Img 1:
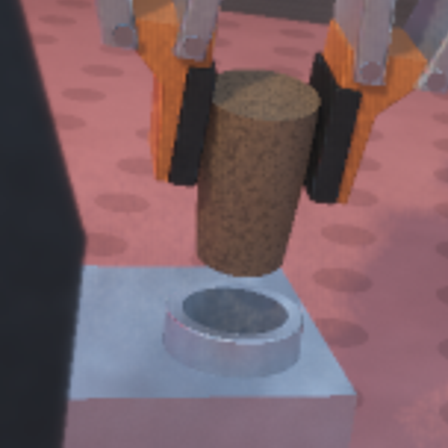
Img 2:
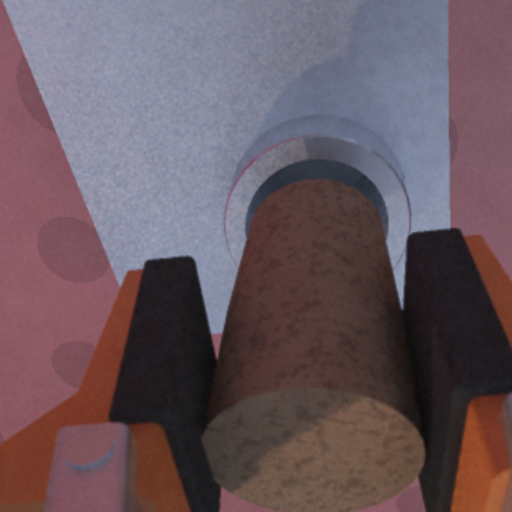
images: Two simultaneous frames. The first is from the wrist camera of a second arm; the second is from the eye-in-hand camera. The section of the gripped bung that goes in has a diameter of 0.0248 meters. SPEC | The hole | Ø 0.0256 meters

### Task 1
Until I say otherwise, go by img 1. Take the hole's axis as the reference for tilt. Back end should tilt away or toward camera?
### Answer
away

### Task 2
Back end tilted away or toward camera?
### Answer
toward

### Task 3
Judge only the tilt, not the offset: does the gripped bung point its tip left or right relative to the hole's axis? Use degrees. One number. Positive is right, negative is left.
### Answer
-1

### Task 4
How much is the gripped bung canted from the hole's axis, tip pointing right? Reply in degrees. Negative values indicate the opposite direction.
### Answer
-1

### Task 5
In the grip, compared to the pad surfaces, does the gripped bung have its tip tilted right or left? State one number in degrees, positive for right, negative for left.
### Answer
5

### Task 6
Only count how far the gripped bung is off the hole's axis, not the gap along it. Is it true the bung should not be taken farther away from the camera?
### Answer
Yes

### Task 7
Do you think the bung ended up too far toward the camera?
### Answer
No

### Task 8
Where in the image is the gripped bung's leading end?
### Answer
(239, 253)

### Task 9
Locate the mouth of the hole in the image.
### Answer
(235, 310)

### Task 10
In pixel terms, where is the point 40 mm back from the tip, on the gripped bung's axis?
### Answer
(260, 102)

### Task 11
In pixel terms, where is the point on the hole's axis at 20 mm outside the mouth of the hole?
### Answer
(244, 233)

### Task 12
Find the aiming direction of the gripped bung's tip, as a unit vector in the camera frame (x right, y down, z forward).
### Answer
[-0.12, 0.84, 0.52]

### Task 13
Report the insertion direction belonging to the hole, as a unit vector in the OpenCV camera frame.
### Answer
[-0.11, 0.92, 0.39]

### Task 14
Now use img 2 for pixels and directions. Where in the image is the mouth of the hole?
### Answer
(316, 230)

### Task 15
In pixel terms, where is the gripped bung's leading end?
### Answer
(315, 239)

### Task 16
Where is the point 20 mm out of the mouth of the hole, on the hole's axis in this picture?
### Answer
(314, 290)

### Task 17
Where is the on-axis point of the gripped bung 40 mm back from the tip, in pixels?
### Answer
(310, 444)

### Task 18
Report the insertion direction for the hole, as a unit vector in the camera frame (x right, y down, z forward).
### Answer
[0.08, -0.68, 0.73]

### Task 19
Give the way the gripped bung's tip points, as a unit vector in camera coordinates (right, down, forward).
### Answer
[0.07, -0.79, 0.61]

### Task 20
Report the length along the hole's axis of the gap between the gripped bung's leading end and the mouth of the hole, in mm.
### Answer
13 mm

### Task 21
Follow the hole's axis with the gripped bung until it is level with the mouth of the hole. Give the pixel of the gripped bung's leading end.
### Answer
(316, 204)

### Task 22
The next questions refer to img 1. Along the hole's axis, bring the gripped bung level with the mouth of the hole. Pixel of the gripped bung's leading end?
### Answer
(234, 301)
